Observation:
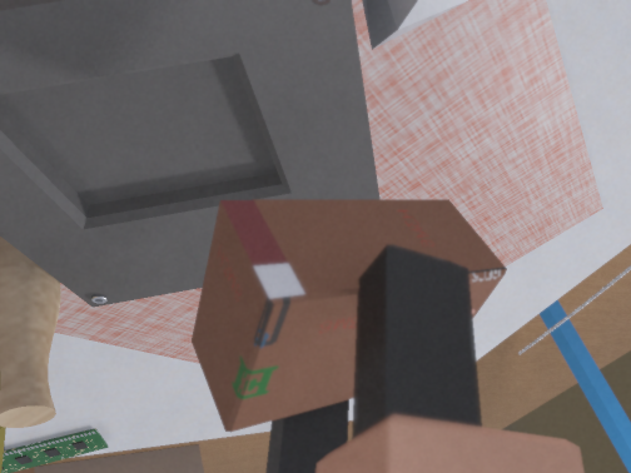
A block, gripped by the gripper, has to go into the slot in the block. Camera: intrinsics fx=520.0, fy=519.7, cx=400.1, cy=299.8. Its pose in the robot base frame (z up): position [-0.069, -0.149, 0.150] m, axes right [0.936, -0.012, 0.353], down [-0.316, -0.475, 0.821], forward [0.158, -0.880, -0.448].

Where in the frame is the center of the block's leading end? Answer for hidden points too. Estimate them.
(323, 265)

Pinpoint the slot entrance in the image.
(149, 154)

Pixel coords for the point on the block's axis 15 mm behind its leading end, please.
(355, 319)

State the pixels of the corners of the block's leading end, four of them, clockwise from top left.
(222, 200), (443, 200), (385, 305), (194, 335)

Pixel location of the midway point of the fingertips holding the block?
(354, 324)

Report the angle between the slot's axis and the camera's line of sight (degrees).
46°

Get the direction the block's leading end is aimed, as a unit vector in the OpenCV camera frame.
[-0.48, -0.73, 0.49]

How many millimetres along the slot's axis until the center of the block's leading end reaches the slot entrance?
40.2 mm

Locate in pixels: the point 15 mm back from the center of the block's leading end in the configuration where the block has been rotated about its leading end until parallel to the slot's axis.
(331, 330)

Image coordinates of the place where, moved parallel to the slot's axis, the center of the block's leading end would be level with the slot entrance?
(305, 125)

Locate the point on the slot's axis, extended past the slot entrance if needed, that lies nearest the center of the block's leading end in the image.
(139, 300)

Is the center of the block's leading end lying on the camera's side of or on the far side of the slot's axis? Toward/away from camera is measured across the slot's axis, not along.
camera's side

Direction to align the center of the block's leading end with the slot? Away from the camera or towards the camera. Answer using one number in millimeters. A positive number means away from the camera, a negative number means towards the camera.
12.6

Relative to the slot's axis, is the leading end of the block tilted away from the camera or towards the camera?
away

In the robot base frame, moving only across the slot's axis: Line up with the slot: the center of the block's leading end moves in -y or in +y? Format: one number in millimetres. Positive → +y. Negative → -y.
-2.4

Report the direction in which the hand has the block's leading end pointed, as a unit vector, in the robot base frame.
[-0.15, -0.08, -0.99]

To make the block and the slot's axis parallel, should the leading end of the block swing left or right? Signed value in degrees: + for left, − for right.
-17

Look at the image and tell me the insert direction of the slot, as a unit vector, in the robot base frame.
[0.19, 0.01, -0.98]

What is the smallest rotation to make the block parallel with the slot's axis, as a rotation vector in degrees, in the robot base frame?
[5, -19, 1]

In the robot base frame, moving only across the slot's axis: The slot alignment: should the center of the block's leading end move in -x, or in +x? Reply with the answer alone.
-x

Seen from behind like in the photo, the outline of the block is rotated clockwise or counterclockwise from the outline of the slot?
clockwise

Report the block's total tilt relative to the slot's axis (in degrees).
20°
